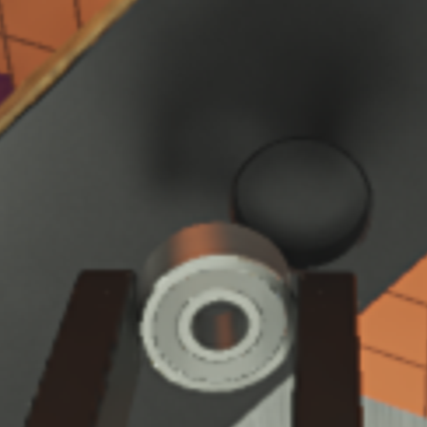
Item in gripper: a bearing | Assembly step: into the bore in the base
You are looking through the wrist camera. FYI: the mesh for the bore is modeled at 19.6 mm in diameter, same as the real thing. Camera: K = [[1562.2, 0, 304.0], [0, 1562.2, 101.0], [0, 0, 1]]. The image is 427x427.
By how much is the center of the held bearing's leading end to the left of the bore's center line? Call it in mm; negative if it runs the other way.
+10.2
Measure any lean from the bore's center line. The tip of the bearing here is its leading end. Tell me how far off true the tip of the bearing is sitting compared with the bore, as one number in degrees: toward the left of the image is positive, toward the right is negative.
9°
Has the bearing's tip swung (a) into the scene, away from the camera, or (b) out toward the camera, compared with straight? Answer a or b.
b
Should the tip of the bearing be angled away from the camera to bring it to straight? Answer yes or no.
yes
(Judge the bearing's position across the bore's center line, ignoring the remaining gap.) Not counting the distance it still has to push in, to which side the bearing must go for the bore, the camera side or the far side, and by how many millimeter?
To the camera side, 1.9 mm.
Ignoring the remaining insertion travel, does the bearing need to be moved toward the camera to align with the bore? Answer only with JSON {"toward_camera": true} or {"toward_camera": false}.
{"toward_camera": true}
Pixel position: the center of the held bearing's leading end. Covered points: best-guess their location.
(215, 290)
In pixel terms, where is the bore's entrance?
(301, 206)
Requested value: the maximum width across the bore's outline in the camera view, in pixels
136
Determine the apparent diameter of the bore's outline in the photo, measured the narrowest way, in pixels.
129
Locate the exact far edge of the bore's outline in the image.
(293, 270)
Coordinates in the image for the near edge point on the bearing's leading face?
(223, 223)
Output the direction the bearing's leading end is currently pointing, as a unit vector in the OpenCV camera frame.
[-0.12, -0.41, 0.90]
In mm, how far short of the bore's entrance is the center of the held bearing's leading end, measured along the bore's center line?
31.6 mm
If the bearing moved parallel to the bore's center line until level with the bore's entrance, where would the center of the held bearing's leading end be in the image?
(229, 210)
